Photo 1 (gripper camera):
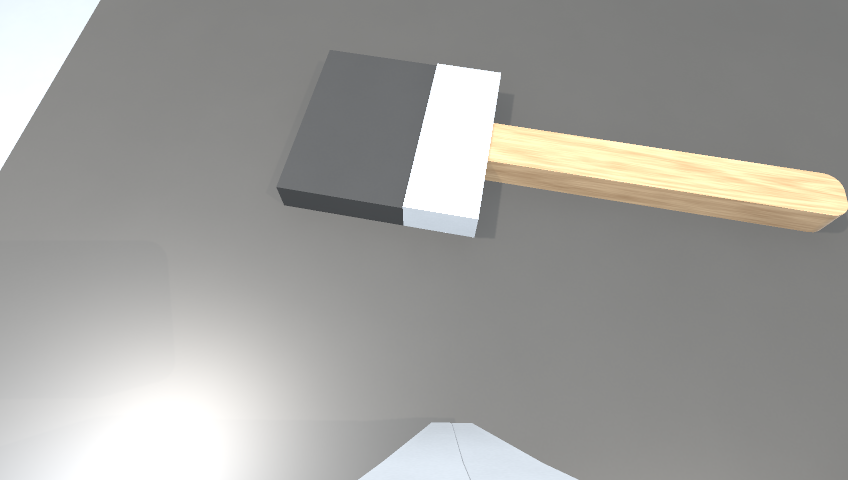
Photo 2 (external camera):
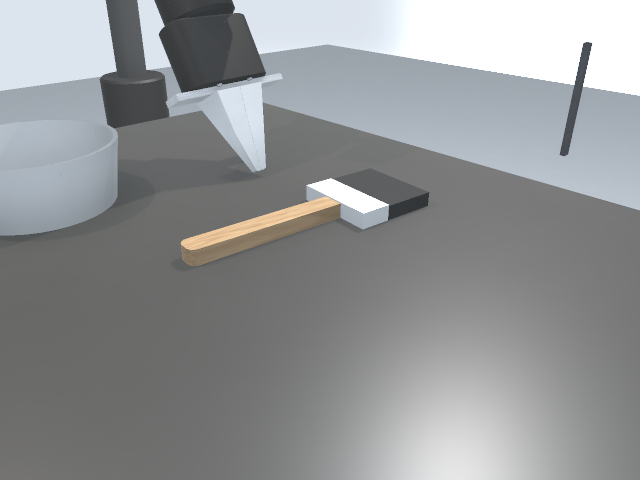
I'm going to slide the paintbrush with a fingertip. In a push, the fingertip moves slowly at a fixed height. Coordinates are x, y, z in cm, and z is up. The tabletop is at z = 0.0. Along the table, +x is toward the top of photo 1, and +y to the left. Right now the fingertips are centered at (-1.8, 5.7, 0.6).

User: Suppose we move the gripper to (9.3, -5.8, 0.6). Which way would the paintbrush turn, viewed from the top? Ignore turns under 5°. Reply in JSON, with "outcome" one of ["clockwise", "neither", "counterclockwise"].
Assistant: {"outcome": "counterclockwise"}

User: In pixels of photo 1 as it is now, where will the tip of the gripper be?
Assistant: (736, 134)

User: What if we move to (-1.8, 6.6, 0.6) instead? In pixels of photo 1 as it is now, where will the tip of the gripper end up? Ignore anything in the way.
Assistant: (419, 432)
